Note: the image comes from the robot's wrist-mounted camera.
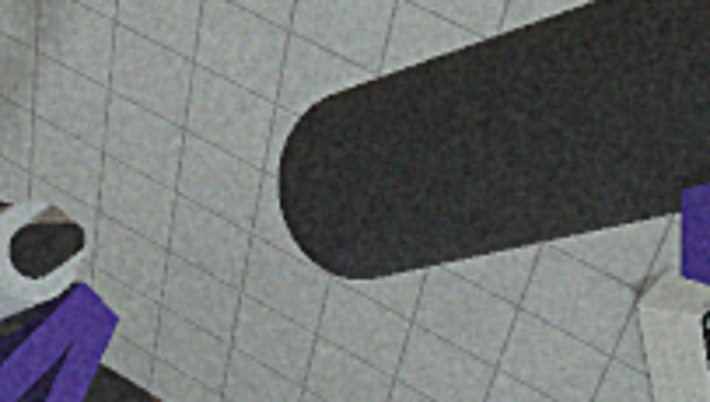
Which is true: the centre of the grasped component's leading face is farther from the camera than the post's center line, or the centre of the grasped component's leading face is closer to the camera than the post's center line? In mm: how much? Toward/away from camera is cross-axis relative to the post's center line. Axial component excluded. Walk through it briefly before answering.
Leading end at [357, 185], post at [69, 238]
Gap along the axis ≈ 21.5 mm
Pushed straight on, it lands at [196, 236]
Its miss has a component of 122.7 px farther from the camera
Scale that way ≈ 12.88 px/mm
Offset = 122.7 / 12.88 = 9.5 mm
Answer: 9.5 mm farther
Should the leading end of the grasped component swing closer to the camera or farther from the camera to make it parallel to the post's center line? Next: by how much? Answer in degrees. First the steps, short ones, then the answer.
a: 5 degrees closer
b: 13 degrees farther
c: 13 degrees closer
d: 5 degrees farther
Leading end at [357, 185]
20 mm back along its center line: [590, 119]
If it were straight, that would be at [558, 122]
The difference has a component of 32.4 px farther from the camera
At about 16.74 px/mm, that's 32.4 / 16.74 = 1.9 mm
Its back end leans asin(1.9 / 20) = 5° that way, so its leading end points closer to the camera
Answer: d
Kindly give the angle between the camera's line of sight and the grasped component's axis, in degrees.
37
